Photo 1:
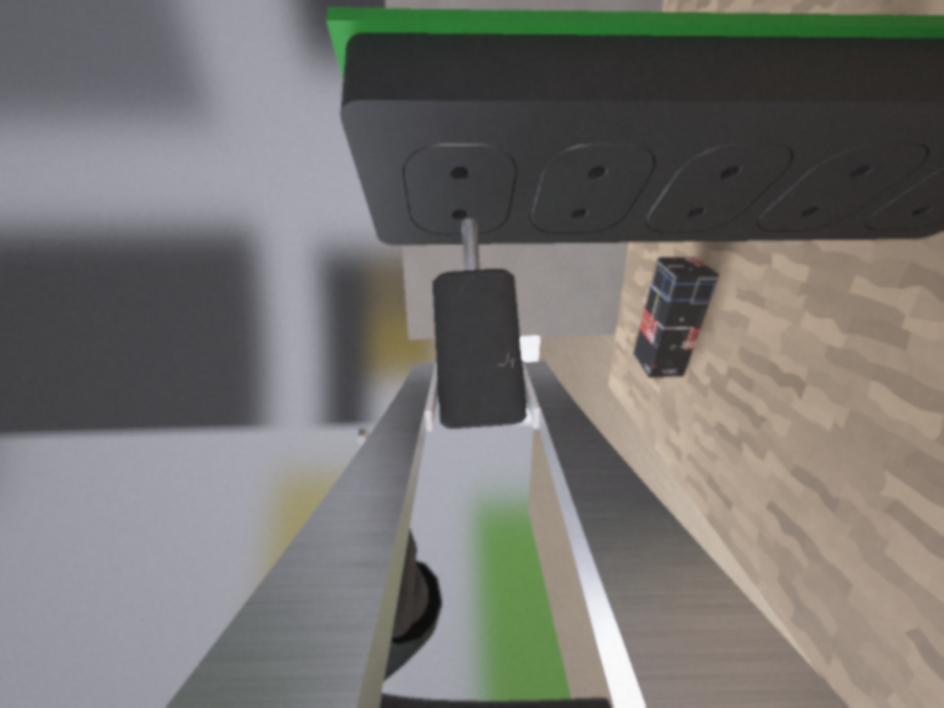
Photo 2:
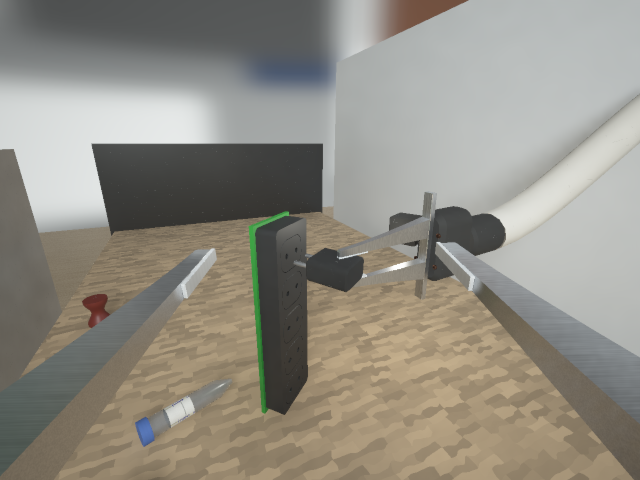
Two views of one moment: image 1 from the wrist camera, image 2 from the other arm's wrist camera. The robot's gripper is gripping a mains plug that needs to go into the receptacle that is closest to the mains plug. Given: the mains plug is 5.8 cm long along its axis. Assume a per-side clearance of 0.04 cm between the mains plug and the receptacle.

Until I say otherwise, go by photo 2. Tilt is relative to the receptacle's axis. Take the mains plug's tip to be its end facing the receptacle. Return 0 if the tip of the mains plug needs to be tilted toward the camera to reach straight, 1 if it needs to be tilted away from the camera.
0
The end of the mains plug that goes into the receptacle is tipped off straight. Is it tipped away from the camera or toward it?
away
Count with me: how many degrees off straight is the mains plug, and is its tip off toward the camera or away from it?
6 degrees, away from the camera.
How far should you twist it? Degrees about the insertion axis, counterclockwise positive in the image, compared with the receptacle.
-3
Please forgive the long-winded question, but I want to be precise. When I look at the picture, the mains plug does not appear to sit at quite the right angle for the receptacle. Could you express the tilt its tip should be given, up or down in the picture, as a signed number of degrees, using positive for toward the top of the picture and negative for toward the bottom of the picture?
-5°
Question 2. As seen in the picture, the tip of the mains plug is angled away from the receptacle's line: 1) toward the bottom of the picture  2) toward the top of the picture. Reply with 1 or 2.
2
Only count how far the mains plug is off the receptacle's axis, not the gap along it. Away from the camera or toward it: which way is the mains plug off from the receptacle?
toward
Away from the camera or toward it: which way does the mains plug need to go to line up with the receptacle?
away
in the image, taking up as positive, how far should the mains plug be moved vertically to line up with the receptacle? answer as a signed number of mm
+4.1 mm
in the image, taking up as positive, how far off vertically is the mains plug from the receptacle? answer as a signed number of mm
-4.1 mm
